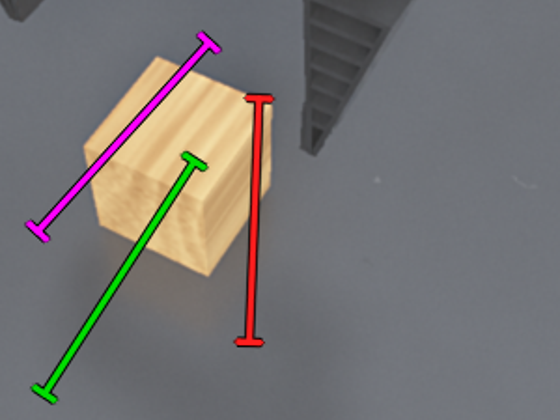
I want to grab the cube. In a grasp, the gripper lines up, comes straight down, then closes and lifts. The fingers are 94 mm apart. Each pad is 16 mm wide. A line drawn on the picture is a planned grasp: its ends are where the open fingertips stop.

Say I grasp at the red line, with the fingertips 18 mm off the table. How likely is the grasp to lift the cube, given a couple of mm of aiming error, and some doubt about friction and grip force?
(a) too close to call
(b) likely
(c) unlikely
c
